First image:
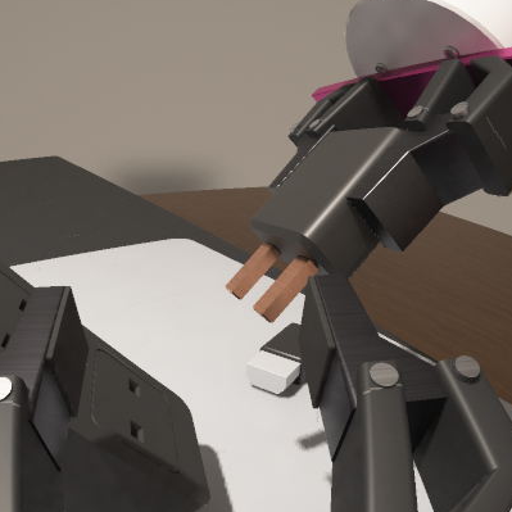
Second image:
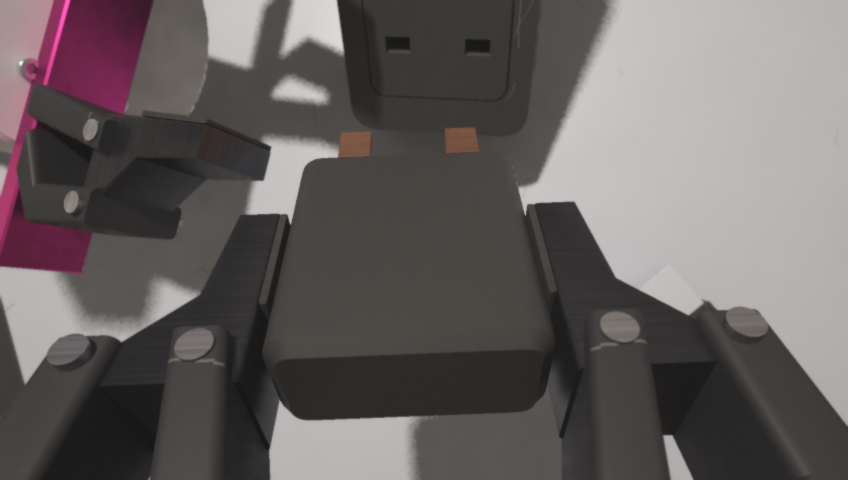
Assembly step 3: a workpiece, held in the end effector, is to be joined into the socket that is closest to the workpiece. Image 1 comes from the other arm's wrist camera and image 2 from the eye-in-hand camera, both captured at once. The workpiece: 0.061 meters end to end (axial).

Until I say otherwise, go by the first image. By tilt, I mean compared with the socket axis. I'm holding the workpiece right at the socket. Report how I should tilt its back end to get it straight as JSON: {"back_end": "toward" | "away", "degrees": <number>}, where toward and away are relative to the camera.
{"back_end": "toward", "degrees": 9}

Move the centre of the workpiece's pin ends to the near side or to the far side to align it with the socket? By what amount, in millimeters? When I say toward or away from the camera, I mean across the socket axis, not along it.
Near side, 0.1 mm

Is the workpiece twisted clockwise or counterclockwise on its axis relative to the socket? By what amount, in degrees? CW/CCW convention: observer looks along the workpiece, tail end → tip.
0°

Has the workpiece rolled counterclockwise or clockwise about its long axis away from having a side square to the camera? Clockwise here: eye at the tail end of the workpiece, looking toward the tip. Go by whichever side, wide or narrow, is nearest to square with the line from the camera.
Counterclockwise
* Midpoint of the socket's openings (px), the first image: [135, 407]
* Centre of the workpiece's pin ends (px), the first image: [245, 304]
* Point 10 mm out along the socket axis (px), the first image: [157, 386]
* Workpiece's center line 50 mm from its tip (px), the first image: [358, 174]
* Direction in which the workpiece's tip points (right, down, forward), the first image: [-0.66, 0.75, 0.02]
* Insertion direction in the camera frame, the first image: [-0.70, 0.69, 0.19]
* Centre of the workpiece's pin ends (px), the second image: [408, 136]
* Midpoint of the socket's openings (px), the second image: [437, 46]
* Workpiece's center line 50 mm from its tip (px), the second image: [410, 321]
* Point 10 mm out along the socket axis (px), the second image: [431, 62]
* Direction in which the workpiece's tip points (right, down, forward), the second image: [-0.03, -0.69, 0.73]
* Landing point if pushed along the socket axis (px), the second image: [437, 47]
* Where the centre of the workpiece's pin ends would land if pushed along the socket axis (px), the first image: [136, 408]
